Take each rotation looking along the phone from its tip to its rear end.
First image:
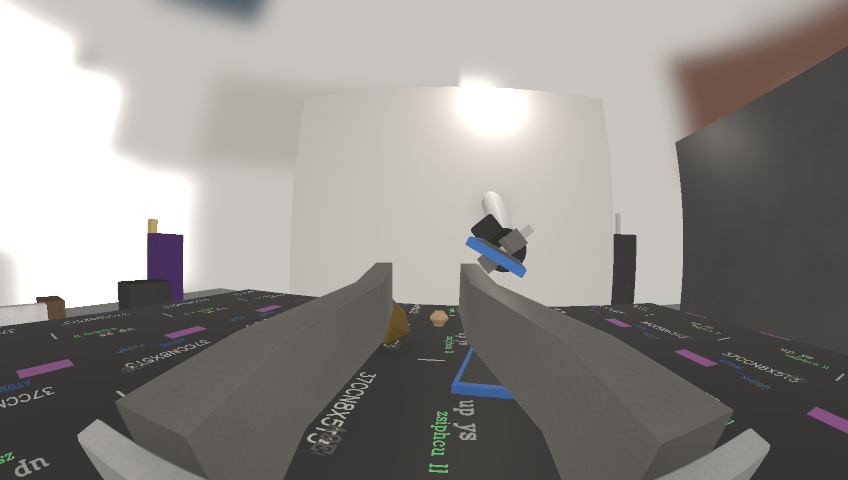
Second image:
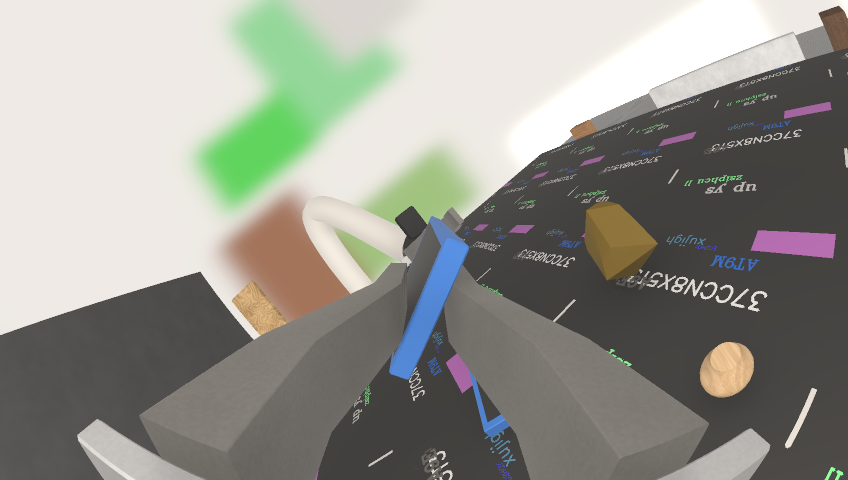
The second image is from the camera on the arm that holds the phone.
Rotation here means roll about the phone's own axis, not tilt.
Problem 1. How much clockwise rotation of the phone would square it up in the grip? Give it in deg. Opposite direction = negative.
22

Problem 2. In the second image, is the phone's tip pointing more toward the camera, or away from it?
away
